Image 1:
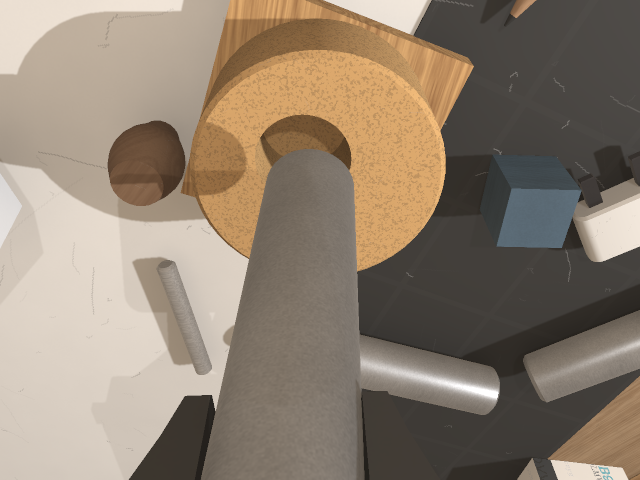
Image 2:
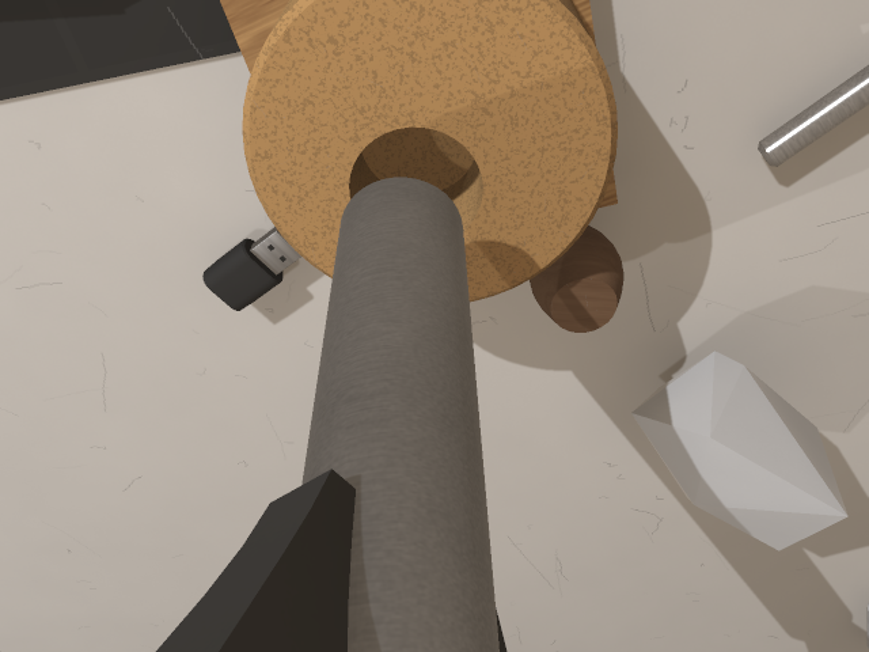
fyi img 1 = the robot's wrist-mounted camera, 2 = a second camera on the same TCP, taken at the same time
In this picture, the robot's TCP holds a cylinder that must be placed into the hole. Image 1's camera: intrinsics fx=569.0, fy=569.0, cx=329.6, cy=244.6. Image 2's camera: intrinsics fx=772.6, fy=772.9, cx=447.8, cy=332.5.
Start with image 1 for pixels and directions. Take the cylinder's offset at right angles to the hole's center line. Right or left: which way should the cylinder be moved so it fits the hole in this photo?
left
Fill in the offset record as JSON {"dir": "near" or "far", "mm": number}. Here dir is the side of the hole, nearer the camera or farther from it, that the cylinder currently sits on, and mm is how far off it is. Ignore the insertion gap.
{"dir": "near", "mm": 1.6}
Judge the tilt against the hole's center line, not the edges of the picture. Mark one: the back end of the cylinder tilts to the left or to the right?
left
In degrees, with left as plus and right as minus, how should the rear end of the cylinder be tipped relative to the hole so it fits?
-2°
